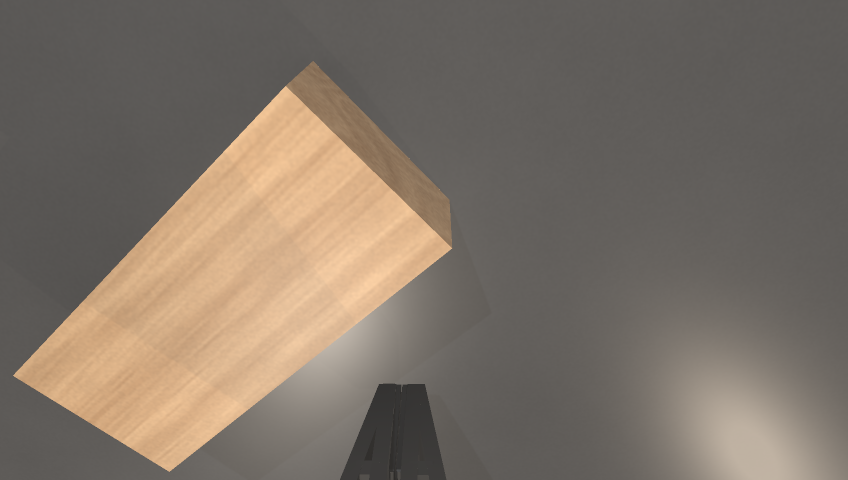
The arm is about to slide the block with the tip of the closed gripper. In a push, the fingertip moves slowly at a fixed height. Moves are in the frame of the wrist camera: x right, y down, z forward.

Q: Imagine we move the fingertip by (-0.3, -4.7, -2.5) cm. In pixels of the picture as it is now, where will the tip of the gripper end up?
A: (382, 195)

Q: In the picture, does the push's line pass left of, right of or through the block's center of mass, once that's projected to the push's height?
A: Right of it

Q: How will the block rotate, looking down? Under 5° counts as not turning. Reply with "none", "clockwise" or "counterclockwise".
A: counterclockwise

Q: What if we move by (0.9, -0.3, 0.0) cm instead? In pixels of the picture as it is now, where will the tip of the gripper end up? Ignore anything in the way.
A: (440, 398)
